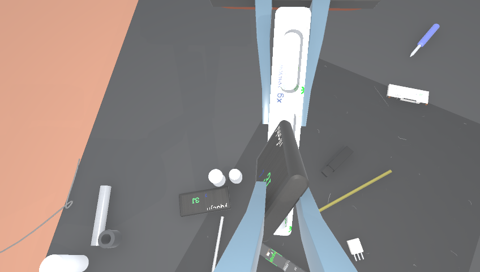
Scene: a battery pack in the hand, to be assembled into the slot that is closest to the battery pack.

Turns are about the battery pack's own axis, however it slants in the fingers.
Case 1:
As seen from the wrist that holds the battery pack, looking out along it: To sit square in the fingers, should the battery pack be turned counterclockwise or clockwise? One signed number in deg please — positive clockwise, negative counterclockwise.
-28
